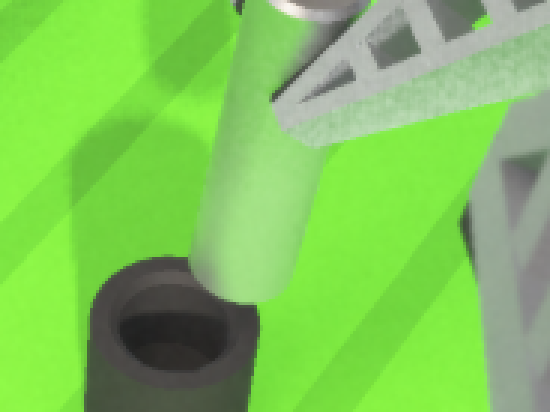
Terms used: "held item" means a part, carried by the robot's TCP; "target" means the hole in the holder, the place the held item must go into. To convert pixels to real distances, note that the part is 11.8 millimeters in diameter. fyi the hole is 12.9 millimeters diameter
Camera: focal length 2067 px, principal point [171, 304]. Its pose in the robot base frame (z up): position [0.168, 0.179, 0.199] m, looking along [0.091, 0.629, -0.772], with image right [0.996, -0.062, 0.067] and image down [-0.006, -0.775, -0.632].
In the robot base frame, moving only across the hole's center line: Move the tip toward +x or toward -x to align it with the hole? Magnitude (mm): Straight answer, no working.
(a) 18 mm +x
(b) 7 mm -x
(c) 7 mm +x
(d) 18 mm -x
b
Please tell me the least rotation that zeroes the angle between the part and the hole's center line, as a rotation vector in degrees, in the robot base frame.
[0, -4, 0]
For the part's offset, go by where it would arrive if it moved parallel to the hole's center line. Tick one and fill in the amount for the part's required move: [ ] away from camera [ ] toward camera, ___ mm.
Toward camera, 3 mm
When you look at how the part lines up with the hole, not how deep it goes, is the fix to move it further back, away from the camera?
No
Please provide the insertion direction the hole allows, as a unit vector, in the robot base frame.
[0.00, 0.00, -1.00]
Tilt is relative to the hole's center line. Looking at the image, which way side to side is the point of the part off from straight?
Left
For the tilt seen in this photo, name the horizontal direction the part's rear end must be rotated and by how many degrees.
Left, 4°
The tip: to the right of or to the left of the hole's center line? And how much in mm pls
Right, 7 mm
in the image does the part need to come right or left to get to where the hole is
left
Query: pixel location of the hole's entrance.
[175, 321]
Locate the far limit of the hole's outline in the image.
[180, 278]
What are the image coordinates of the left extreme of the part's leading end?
[194, 258]
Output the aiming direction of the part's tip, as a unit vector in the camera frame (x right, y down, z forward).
[-0.14, 0.63, 0.77]
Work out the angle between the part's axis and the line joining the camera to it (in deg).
41°
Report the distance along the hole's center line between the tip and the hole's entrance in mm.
7 mm
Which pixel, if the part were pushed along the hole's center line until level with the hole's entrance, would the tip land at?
[234, 304]
